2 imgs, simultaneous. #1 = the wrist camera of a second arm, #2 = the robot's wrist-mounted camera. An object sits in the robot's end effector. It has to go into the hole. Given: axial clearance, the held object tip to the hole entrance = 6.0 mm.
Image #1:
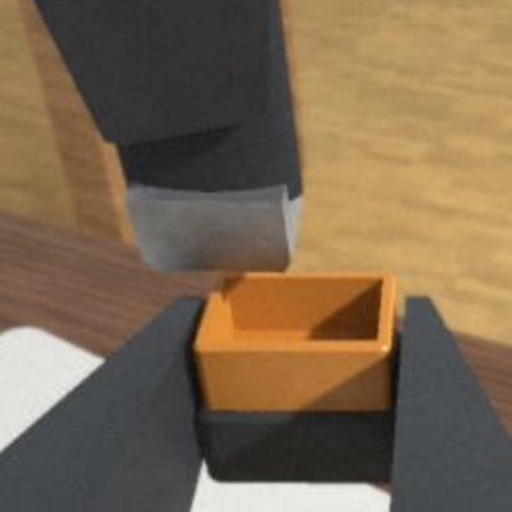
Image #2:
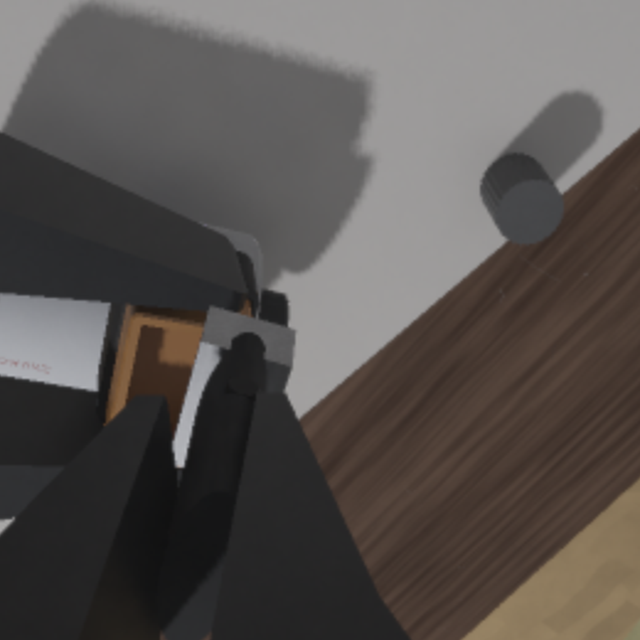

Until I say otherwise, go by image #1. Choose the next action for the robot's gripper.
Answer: Tilt the object's rear end 9° away from the viewer, pivoting on its tip. Shift the object 8.4 mm to the right and 8.2 mm toward the viewer. Then slide it straight in.

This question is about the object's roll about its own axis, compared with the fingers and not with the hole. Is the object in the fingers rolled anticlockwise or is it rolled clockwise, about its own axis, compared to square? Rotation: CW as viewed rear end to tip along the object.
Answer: clockwise

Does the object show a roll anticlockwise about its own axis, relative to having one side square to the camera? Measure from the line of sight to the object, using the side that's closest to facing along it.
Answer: no
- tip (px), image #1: (227, 245)
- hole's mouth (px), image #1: (298, 307)
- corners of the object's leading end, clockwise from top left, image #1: (173, 219), (294, 221), (284, 272), (156, 270)
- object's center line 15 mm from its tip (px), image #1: (208, 154)
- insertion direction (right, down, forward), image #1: [0.01, 0.78, 0.63]
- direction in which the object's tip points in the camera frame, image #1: [0.02, 0.67, 0.74]
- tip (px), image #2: (236, 369)
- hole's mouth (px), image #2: (178, 397)
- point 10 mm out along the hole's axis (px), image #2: (179, 436)
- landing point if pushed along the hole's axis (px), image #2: (234, 347)
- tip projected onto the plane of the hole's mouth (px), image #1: (233, 281)

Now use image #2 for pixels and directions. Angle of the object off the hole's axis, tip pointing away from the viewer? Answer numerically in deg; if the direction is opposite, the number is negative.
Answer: +3
